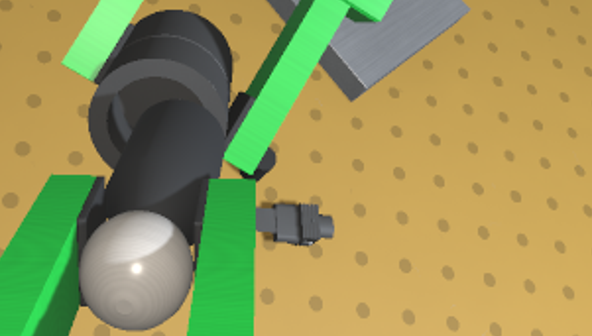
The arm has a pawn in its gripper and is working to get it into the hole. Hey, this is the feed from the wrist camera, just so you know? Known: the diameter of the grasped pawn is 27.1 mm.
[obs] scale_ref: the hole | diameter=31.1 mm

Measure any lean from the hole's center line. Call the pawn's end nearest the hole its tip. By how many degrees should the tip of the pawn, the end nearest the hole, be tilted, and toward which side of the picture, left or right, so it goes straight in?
2.5° to the left
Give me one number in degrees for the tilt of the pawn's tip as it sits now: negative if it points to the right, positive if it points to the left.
-2.5°
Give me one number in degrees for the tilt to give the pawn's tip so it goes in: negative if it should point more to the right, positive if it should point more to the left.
+2.5°
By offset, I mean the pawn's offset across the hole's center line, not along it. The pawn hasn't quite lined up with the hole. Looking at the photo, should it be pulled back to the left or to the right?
It should be pulled back to the left.
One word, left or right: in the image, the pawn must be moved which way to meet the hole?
left
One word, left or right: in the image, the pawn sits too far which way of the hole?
right
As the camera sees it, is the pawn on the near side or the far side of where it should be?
the near side
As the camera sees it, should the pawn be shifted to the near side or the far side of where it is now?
the far side
